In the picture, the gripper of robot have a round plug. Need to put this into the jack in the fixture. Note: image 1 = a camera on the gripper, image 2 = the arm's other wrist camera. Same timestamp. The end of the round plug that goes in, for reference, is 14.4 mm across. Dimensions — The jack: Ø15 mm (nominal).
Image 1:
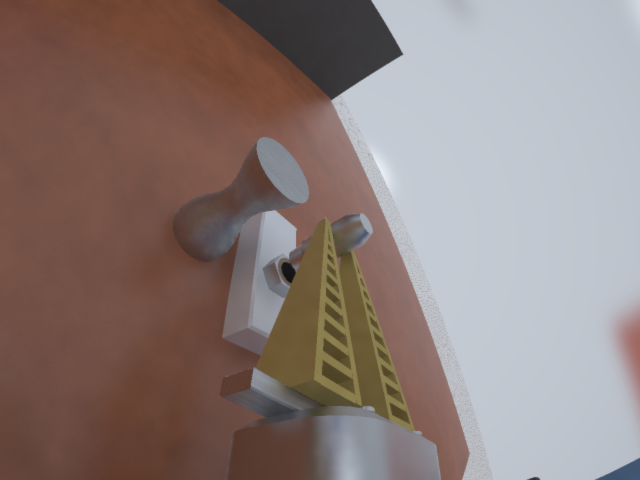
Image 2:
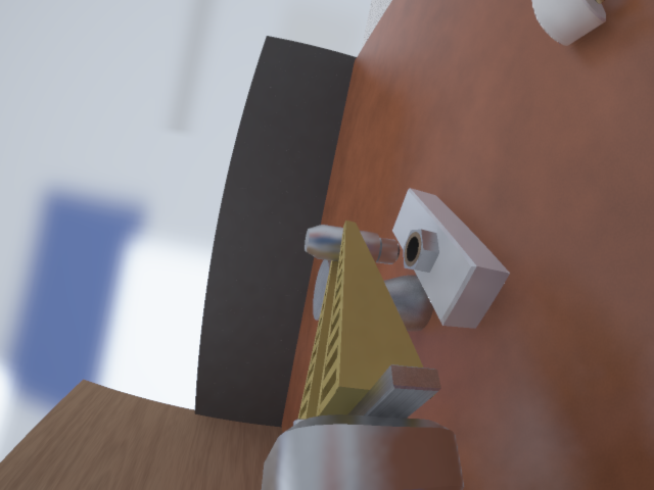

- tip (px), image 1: [294, 262]
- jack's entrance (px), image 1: [289, 272]
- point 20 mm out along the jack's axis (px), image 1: [314, 259]
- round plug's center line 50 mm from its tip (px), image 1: [363, 225]
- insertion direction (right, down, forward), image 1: [-0.79, 0.44, 0.42]
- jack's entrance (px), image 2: [412, 249]
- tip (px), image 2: [396, 252]
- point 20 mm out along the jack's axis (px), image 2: [380, 242]
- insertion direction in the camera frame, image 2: [0.96, 0.19, 0.20]
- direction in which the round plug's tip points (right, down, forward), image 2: [0.97, 0.14, 0.21]
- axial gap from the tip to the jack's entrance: 8.5 mm
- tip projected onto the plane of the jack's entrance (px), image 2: [409, 255]
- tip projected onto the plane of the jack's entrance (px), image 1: [284, 267]

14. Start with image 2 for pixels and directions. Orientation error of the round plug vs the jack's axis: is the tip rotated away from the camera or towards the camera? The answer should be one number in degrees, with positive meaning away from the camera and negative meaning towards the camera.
1

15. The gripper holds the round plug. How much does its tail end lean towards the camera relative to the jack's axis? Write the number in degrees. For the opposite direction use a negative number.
1

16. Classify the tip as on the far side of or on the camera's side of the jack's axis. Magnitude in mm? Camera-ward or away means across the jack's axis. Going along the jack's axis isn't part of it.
far side, 2.9 mm

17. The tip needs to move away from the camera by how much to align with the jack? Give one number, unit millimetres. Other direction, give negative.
-2.9

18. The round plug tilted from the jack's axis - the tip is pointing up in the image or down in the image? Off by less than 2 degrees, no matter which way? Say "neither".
up

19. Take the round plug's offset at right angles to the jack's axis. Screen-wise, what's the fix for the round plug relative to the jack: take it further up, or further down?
Take it further up on the screen.

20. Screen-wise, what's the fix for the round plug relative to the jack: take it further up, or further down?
Take it further up on the screen.

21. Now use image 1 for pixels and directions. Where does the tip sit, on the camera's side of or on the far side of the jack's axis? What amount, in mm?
camera's side, 2.5 mm
